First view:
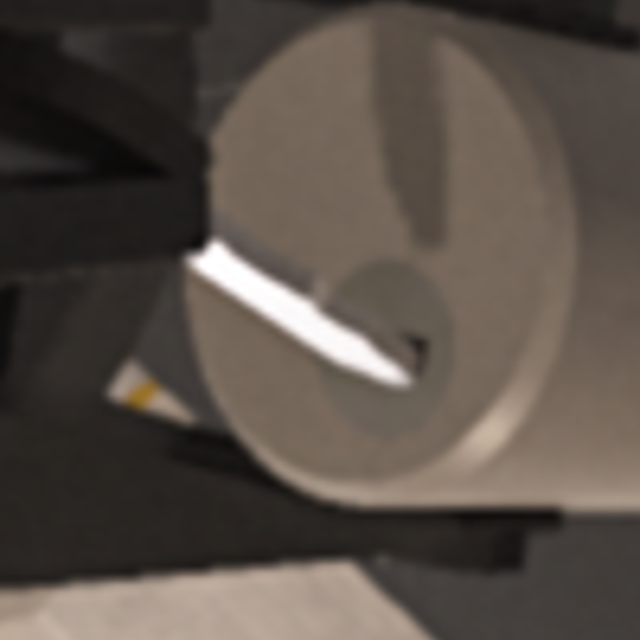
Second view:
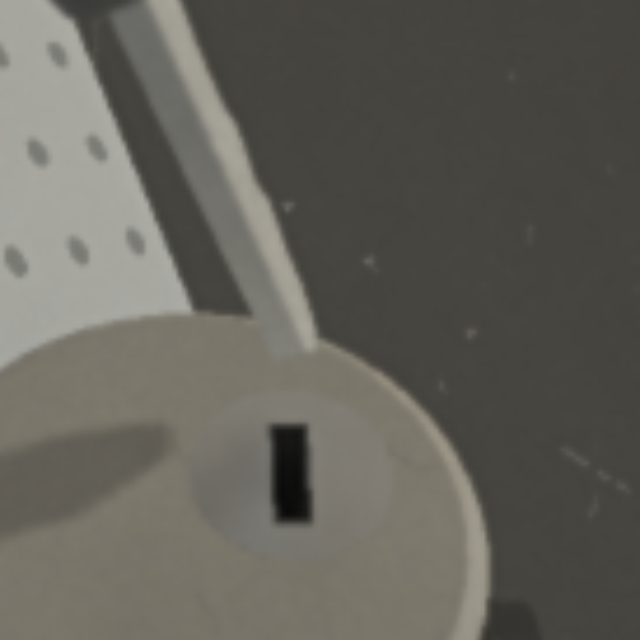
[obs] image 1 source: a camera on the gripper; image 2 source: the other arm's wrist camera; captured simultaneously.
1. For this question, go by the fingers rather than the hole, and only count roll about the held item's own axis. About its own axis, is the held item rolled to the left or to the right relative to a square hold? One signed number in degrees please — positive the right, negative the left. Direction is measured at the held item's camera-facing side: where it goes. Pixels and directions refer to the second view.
-5
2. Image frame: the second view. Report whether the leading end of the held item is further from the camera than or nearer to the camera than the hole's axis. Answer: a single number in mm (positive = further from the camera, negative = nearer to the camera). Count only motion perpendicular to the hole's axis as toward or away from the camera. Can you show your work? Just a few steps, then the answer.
The second view: leading end at (299, 339), hole at (290, 472)
The first view: leading end at (402, 368), hole at (385, 348)
Let g be the gap along the axis, d the offset away from the second view's camera, and s the offset to the right in the second view
s ≈ -0.3 mm
In the second view it looks 8.6 mm out along the axis: 0.57 g + 0.82 d = 8.6
In the first view it looks -1.4 mm out along the axis: 0.63 g - 0.75 d + 0.19 s = -1.4
Solving: g = 5.7 mm, d = 6.5 mm
So: 6.5
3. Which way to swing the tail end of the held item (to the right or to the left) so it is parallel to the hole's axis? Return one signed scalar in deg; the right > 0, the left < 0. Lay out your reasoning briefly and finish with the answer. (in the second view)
Leading end at (299, 339)
20 mm back along its center line: (199, 118)
If it were straight, that would be at (320, 107)
The difference has a component of 120.0 px to the left
At about 18.09 px/mm, that's 120.0 / 18.09 = 6.6 mm
Its tail end leans asin(6.6 / 20) = 19° that way, so its leading end points to the right
So: 19
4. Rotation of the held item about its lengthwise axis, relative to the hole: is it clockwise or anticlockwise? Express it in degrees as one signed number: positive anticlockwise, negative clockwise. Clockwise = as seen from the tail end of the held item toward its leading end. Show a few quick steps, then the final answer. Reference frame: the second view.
Across its leading end, its midline runs from (283, 343) to (314, 335)
Matched to the hole, that would run from (283, 343) to (315, 336)
So it's rolled about 2° anticlockwise
So: 2
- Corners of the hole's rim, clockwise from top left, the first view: (348, 321), (428, 340), (422, 375), (342, 354)
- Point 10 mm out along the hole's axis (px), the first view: (297, 341)
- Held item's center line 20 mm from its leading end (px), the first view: (244, 259)
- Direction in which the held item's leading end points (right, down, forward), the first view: [0.64, 0.44, 0.63]
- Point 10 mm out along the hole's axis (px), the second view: (299, 378)
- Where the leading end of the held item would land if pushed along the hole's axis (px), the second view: (294, 392)
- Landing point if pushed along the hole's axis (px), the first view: (451, 371)
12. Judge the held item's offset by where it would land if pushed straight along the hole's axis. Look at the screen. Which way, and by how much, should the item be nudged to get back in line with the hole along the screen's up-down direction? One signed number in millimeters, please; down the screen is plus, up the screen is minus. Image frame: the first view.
-1.4 mm
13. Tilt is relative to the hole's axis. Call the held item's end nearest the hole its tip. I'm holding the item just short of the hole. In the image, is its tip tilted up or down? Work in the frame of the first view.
Down
